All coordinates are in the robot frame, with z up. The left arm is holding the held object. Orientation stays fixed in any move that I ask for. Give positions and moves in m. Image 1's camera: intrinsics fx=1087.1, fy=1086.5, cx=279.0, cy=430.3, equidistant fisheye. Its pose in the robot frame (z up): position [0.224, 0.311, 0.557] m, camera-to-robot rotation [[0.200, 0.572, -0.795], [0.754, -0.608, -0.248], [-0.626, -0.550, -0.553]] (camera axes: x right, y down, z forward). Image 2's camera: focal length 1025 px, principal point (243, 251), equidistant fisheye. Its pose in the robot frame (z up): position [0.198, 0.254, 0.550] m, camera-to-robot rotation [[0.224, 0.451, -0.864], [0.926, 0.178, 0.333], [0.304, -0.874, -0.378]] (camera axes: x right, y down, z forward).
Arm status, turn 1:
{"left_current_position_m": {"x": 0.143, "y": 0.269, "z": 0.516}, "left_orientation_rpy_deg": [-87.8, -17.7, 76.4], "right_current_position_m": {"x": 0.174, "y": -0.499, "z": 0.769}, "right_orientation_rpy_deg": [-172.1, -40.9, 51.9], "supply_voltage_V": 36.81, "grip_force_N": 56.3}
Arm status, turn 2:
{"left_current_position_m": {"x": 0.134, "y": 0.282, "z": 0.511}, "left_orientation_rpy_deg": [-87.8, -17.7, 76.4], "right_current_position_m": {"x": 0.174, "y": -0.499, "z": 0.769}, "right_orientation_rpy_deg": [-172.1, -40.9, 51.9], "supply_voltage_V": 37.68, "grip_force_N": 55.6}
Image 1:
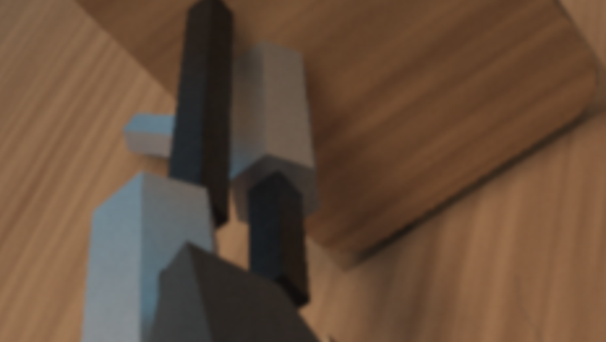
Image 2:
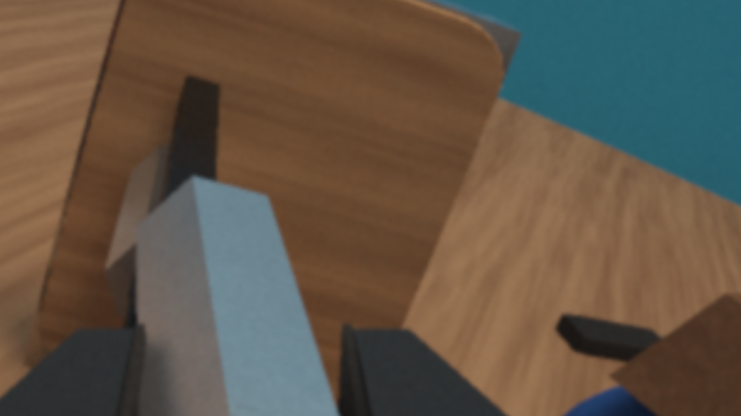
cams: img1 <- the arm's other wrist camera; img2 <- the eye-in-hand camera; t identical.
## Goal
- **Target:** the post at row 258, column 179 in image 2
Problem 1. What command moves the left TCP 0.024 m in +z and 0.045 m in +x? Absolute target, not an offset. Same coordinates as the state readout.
{"x": 0.179, "y": 0.282, "z": 0.535}
